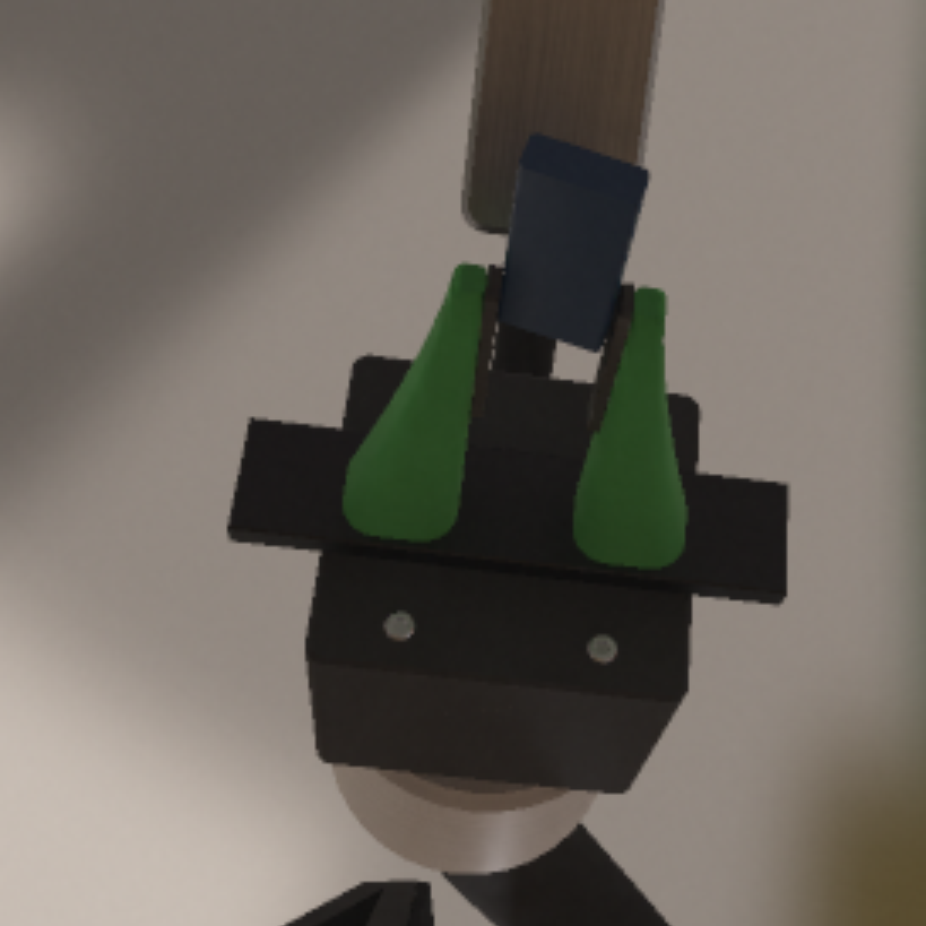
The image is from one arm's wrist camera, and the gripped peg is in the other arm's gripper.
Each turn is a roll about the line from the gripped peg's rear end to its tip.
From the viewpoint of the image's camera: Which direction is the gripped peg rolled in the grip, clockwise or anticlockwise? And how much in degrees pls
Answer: 13 deg clockwise

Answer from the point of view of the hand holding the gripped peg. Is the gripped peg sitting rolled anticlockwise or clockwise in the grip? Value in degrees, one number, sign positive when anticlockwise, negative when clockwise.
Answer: +13
